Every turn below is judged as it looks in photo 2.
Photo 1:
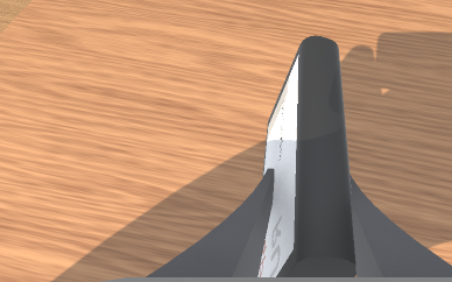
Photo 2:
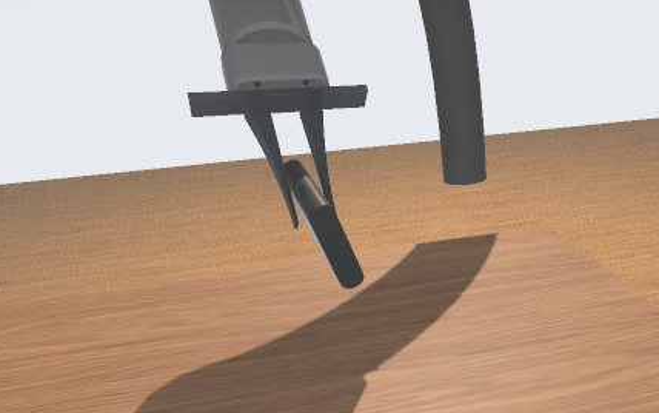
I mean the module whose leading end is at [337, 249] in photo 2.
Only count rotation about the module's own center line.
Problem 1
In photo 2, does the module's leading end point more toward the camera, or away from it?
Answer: Toward
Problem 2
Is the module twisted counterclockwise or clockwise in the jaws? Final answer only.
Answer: Counterclockwise
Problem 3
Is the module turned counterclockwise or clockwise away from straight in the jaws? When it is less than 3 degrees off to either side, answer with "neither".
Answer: Counterclockwise
